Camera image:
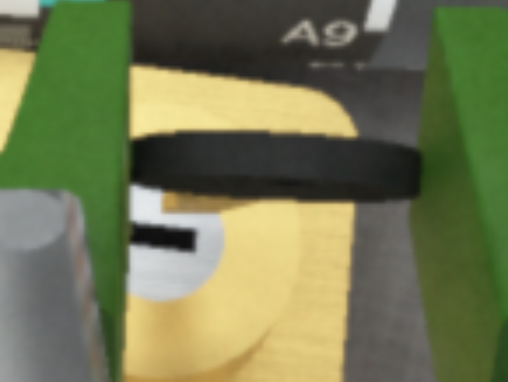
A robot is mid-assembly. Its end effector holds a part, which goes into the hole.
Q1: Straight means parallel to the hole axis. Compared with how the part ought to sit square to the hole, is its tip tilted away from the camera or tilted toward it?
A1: Away from the camera
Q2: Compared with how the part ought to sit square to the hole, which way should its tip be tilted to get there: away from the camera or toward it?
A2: Toward it
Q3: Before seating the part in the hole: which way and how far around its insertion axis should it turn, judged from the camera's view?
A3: clockwise 4.9°
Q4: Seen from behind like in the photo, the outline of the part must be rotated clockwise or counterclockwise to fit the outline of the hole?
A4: clockwise
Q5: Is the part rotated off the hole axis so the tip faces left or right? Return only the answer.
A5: Left
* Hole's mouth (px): (159, 236)
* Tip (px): (172, 202)
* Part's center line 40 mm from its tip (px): (281, 166)
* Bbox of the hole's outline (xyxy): [120, 220, 197, 253]
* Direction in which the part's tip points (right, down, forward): [-0.22, 0.11, 0.97]
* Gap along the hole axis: 9.9 mm
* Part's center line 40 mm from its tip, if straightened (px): (218, 33)
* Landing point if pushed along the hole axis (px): (164, 232)
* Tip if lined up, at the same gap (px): (167, 207)
